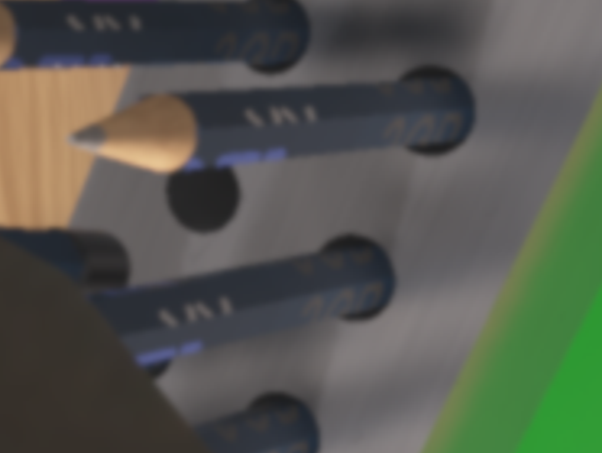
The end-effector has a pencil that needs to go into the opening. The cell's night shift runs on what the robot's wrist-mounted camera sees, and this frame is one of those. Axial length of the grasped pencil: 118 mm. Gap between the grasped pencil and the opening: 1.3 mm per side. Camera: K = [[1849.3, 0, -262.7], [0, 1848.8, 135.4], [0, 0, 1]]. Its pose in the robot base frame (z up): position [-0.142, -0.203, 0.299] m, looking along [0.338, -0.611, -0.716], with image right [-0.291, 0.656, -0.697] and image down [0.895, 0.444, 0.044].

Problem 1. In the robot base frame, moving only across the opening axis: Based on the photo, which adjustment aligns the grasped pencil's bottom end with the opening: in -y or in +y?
-y
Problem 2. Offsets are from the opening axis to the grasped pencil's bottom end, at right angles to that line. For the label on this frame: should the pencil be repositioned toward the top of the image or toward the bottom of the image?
Top
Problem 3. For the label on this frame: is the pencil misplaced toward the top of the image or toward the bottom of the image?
Bottom
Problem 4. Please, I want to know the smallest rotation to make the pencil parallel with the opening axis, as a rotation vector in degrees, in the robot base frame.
[1, 8, 0]
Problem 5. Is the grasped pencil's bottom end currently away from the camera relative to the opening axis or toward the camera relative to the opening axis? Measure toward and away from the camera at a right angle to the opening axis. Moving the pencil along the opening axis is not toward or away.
Toward
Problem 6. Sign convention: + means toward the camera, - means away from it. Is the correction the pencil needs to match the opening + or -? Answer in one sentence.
The correction is -.
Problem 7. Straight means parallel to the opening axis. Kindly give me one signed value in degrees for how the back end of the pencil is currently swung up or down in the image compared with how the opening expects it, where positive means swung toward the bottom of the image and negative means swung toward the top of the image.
-6.4°
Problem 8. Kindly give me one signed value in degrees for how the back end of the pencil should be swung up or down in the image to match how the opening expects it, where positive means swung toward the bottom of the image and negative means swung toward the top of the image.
+6.4°
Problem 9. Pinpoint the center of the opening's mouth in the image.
[202, 192]
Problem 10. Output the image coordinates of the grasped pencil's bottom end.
[100, 268]
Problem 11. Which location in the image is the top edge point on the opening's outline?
[195, 150]
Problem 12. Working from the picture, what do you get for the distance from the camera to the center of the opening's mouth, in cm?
26.4 cm
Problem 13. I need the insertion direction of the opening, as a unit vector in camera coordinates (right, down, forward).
[0.70, -0.04, 0.72]
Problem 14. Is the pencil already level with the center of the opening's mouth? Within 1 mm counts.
No
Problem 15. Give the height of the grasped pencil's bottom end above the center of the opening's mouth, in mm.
42.2 mm
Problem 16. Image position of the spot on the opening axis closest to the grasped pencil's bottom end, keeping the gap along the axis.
[23, 214]
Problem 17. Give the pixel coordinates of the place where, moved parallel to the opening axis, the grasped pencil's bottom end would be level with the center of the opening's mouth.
[275, 239]
